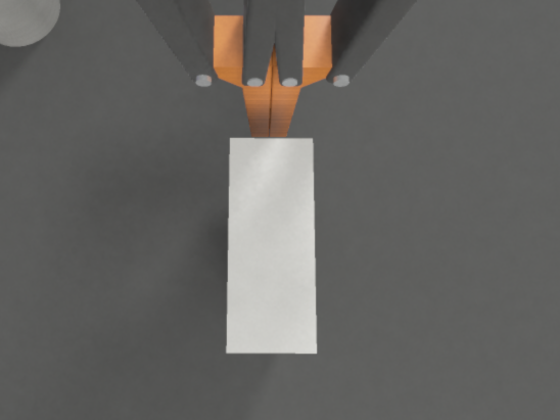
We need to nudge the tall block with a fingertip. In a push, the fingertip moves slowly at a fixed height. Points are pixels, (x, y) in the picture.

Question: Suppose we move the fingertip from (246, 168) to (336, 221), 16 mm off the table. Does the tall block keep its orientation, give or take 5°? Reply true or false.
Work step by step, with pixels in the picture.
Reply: In the picture, it goes mostly right.
The center of mass is at (268, 252). Projected to the push's height, it's at (267, 256).
The push's line passes above the center of mass.
Pushing right, above the center of mass, turns it clockwise.
Answer: false
